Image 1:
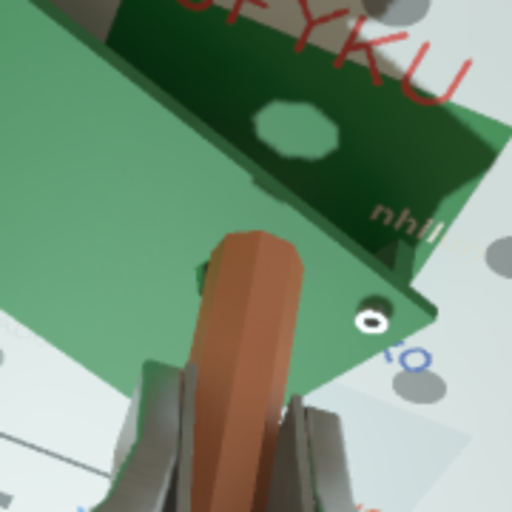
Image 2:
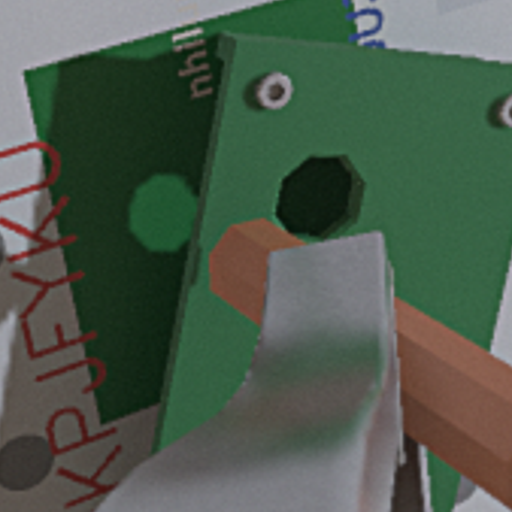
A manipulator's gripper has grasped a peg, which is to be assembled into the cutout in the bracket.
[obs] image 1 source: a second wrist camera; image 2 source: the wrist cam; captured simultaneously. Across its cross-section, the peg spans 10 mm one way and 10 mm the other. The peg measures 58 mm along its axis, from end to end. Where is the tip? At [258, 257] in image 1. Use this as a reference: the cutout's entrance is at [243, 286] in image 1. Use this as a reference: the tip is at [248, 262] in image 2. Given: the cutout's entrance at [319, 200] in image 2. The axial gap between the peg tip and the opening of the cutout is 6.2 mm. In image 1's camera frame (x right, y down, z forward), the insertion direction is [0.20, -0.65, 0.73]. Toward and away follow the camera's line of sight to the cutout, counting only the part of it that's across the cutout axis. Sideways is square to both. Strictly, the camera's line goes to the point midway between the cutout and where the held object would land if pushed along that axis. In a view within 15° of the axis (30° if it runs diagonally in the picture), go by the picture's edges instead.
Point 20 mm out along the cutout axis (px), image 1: [209, 412]
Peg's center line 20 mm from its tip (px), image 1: [231, 403]
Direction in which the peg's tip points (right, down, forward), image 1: [0.16, -0.72, 0.68]
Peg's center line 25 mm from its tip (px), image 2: [357, 334]
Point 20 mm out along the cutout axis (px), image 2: [397, 263]
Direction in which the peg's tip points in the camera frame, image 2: [-0.49, -0.16, 0.85]
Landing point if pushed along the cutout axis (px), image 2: [227, 242]
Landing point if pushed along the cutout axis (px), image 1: [268, 219]

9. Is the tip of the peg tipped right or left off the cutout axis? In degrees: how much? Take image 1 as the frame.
Left, 4 deg

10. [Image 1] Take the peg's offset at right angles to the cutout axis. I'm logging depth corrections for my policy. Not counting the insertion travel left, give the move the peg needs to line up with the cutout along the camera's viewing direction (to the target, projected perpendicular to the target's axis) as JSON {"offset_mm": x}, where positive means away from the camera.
{"offset_mm": 12.4}

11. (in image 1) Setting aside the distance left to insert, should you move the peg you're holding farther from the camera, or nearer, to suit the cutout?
Farther

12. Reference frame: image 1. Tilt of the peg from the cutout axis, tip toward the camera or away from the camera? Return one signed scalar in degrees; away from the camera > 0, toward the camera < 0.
-5

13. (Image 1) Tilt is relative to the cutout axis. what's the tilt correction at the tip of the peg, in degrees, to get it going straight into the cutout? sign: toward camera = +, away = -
-5°

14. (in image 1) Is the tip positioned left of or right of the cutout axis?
Right

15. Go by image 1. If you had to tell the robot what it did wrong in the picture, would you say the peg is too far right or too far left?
I'd say it's too far right.
